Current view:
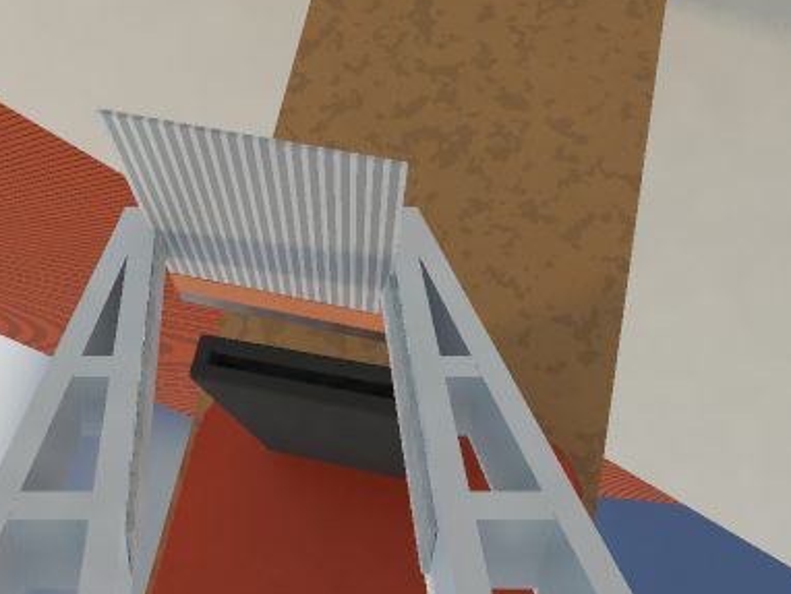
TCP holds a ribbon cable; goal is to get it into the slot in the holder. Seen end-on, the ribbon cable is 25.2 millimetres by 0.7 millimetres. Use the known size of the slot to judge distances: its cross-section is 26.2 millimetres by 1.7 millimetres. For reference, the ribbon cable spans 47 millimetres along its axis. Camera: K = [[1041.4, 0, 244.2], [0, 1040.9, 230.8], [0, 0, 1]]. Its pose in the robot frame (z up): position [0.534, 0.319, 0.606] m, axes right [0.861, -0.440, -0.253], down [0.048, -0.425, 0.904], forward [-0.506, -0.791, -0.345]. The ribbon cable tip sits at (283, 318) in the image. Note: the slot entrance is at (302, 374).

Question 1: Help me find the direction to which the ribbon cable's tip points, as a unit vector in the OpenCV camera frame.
[0.09, 0.38, 0.92]

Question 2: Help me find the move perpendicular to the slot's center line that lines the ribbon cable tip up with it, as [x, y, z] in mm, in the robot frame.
[0.4, -0.1, 3.3]

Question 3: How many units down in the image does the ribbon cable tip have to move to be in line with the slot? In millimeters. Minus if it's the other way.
3.3

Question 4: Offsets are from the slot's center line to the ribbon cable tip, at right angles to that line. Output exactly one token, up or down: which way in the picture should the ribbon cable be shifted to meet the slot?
down

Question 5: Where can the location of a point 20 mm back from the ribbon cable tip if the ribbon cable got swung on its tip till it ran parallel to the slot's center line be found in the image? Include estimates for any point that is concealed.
(238, 254)

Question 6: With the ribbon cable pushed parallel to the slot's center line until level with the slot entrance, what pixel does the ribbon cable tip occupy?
(305, 350)

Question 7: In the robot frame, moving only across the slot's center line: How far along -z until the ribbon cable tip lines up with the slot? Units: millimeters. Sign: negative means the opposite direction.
-3.3

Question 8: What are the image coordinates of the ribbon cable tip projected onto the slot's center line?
(279, 345)

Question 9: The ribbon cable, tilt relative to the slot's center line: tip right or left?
Left

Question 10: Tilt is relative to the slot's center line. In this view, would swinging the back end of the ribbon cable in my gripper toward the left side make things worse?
No

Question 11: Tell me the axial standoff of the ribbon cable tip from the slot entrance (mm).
12.3

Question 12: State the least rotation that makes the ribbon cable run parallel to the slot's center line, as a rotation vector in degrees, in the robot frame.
[0, 0, 10]

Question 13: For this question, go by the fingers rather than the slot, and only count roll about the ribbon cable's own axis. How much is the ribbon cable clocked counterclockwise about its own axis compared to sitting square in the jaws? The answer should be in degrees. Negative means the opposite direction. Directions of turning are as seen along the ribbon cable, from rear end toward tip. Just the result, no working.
-14

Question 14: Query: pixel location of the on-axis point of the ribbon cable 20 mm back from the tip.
(271, 260)

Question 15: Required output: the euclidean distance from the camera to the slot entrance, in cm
13.6 cm

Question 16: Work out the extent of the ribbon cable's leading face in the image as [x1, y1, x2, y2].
[184, 295, 384, 342]

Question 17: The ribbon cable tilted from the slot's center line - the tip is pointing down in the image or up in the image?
Up

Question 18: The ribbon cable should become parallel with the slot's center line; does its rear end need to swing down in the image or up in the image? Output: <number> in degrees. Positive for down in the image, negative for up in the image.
-3
